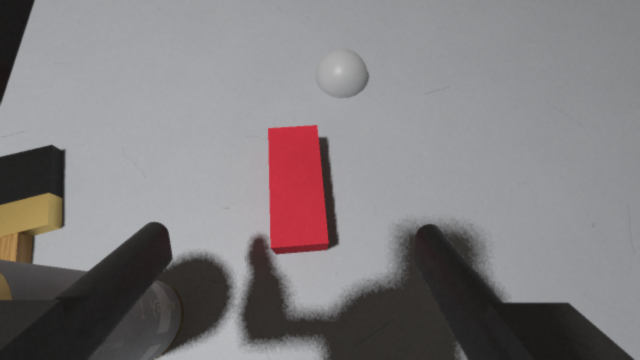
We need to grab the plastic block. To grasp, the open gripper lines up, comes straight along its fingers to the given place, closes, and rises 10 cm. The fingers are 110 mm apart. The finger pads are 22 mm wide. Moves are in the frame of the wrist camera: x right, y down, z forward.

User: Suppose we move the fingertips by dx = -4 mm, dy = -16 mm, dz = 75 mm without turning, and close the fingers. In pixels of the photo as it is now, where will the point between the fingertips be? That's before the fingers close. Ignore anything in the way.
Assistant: (297, 198)

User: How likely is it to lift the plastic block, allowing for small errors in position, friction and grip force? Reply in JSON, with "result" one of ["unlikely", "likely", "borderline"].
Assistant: {"result": "borderline"}
